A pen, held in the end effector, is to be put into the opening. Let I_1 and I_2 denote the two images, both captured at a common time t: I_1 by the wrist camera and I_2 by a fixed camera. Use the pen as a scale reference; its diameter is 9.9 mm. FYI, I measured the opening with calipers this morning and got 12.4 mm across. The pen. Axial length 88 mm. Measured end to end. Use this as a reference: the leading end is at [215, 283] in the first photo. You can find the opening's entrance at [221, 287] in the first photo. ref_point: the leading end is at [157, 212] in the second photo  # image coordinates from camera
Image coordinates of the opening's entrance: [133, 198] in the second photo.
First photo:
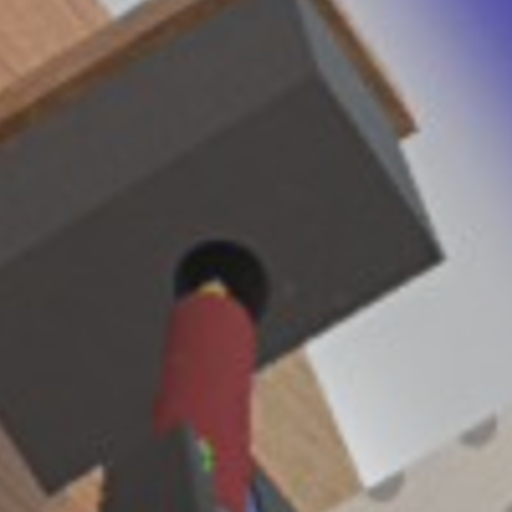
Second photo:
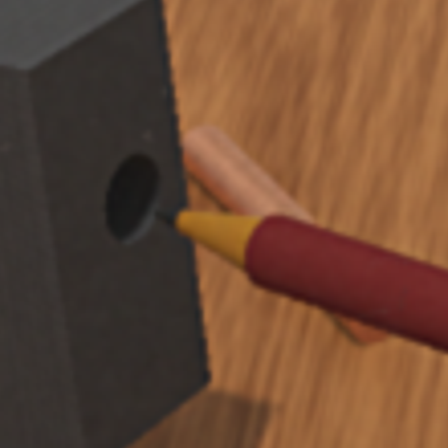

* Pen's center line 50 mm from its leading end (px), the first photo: [200, 426]
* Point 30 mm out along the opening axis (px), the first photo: [234, 398]
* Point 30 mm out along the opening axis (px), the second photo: [316, 241]
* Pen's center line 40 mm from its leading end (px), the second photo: [381, 288]
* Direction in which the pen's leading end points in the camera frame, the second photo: [-0.73, -0.28, 0.62]
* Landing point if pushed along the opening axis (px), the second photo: [117, 202]
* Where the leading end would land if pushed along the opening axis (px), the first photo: [212, 262]

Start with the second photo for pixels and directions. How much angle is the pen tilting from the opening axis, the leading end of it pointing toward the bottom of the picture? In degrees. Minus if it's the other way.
-4

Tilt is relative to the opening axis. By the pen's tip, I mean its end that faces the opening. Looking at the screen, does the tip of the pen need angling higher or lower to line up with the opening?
Lower

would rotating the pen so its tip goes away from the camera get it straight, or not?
no

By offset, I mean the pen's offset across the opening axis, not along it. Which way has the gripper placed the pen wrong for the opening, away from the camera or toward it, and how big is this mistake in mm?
Toward the camera, 3.2 mm.

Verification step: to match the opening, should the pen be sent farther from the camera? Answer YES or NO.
YES

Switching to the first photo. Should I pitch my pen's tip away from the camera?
No.

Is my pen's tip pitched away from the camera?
Yes.
